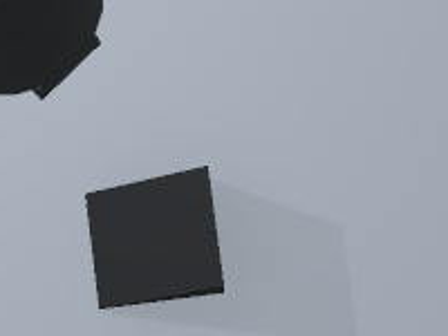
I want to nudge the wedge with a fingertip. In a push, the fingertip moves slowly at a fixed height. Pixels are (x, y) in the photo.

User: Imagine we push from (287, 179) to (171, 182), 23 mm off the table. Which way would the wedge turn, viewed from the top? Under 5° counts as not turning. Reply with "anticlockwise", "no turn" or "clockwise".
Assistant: anticlockwise
